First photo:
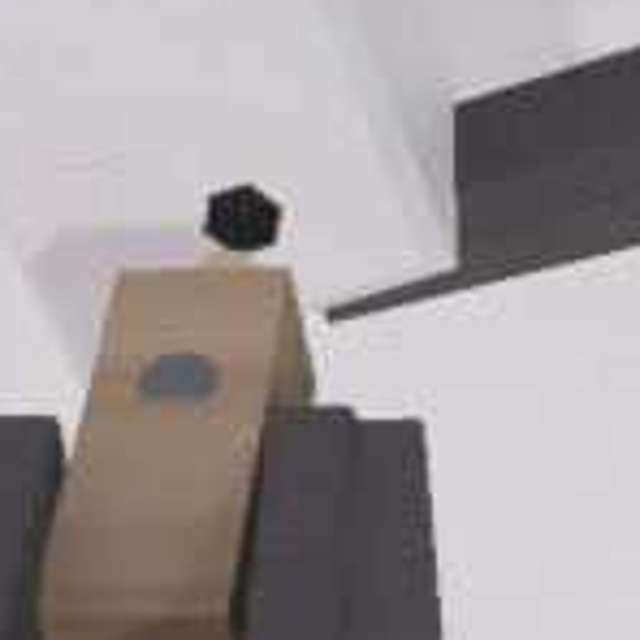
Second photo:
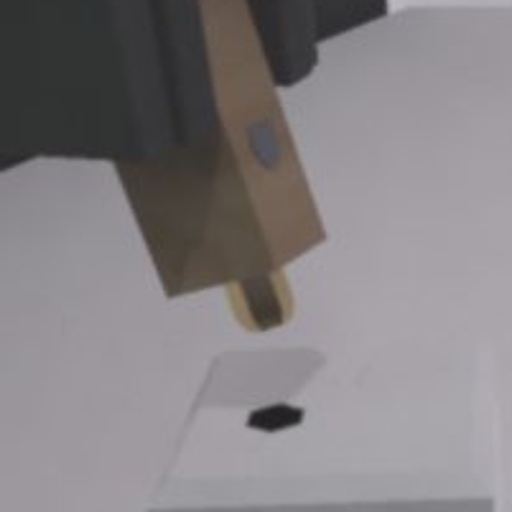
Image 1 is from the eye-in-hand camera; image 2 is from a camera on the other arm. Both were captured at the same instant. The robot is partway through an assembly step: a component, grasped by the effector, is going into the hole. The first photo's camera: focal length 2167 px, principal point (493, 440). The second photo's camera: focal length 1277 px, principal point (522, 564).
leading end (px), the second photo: (271, 325)
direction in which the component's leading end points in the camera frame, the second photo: [0.28, 0.88, 0.39]
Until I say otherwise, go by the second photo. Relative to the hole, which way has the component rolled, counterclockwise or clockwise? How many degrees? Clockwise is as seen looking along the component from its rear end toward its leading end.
14 deg clockwise
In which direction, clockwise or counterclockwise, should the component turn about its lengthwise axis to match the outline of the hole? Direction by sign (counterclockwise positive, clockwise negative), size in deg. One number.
14
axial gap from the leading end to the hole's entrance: 10.1 mm
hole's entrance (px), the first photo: (242, 220)
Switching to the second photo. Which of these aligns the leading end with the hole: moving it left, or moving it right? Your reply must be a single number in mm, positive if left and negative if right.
1.0
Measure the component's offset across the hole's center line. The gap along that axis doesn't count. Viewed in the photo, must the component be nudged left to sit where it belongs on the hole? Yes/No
Yes
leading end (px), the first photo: (231, 269)
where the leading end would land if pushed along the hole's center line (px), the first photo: (241, 206)
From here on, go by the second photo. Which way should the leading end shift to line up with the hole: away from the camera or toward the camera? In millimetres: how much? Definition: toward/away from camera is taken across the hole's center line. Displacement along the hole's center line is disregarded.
0.6 mm away
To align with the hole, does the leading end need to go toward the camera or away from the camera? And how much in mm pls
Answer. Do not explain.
0.6 mm away
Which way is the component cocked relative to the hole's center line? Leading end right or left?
right
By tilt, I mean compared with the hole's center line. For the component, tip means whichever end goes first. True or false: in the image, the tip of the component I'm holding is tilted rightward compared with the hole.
True
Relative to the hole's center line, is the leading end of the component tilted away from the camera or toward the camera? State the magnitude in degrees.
13 deg toward
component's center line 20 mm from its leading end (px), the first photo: (187, 485)
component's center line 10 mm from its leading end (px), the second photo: (232, 223)
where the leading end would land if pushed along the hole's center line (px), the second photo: (285, 419)
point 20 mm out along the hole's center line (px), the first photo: (221, 353)
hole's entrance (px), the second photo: (275, 417)
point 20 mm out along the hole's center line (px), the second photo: (244, 223)
